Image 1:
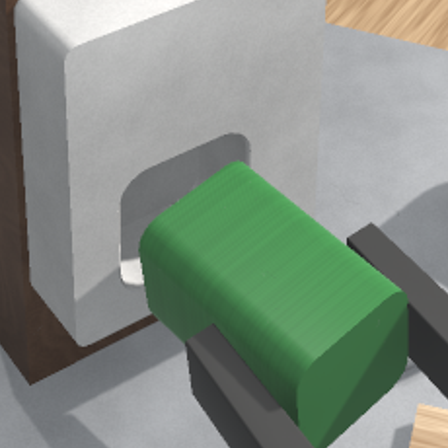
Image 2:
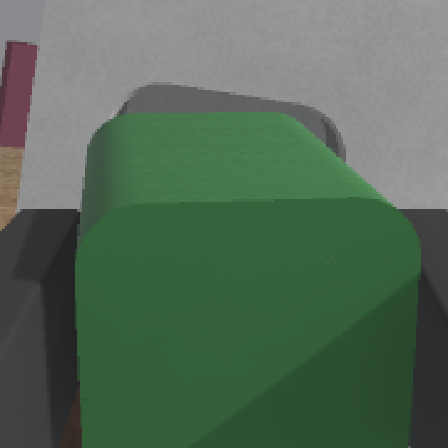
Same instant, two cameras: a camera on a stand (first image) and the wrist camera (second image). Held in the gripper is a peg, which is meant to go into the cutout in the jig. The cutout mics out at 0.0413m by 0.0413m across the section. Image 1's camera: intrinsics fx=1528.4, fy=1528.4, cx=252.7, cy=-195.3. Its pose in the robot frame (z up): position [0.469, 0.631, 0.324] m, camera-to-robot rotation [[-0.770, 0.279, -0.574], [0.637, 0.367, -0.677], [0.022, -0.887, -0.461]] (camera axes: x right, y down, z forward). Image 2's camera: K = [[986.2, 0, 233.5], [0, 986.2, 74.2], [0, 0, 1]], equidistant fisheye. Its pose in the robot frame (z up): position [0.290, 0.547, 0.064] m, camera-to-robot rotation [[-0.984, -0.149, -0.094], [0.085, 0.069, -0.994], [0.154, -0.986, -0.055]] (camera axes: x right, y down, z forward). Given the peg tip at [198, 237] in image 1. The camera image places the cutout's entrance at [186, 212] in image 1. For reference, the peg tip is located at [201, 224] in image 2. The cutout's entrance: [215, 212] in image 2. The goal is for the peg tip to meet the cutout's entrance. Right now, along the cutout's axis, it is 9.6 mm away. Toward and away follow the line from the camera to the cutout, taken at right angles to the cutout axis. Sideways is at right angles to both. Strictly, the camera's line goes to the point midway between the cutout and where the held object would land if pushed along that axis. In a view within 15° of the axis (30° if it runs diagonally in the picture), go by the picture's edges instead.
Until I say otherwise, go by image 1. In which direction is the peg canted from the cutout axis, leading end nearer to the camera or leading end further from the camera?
Nearer

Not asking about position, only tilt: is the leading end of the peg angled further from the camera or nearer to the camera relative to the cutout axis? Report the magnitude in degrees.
6° nearer

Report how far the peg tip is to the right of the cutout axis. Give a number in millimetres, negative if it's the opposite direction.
-2.3

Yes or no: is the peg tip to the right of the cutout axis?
No

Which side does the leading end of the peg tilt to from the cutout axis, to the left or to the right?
Left

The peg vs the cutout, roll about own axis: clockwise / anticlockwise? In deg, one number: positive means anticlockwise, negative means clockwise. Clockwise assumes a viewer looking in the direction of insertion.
+9

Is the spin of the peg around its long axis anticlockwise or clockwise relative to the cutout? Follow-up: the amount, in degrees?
9° anticlockwise

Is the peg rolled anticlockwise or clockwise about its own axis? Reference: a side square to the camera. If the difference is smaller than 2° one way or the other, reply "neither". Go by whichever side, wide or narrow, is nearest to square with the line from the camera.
Clockwise
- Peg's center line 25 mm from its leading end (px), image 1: [260, 292]
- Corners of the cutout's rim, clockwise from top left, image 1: [120, 183], [248, 126], [246, 239], [123, 299]
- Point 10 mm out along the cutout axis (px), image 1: [206, 233]
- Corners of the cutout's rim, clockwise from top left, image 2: [117, 80], [349, 116], [310, 337], [86, 303]
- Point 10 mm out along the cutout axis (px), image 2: [215, 224]
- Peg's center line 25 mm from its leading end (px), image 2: [217, 270]
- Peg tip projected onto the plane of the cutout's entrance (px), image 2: [202, 213]
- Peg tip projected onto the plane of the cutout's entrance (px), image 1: [178, 217]
